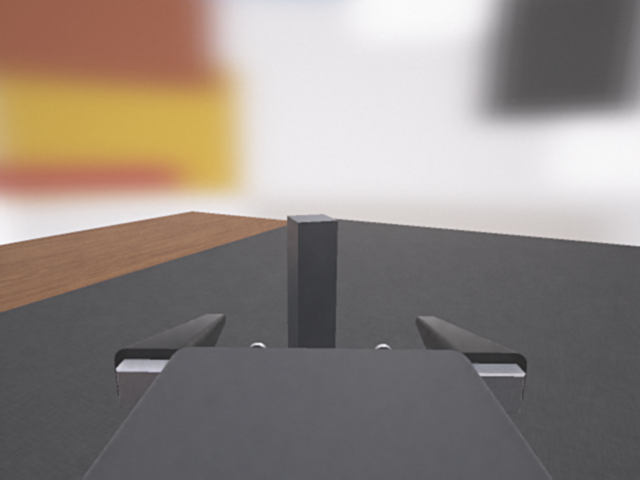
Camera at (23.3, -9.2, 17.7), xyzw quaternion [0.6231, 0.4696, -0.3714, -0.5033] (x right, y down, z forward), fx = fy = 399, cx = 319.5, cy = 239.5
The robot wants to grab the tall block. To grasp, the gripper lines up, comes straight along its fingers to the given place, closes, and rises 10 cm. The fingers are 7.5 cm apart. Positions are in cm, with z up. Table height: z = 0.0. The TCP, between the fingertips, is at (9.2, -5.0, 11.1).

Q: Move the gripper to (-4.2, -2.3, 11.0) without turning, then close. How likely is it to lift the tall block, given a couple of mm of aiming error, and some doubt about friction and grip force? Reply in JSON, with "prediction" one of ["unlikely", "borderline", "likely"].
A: {"prediction": "likely"}

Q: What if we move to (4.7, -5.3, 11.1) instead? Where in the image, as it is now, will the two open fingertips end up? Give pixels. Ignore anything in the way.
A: (213, 283) and (364, 285)

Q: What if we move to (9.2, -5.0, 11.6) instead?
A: (225, 307) and (416, 310)

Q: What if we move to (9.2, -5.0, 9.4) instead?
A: (227, 359) and (413, 361)

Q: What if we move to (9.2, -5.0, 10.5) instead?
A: (226, 334) and (414, 337)
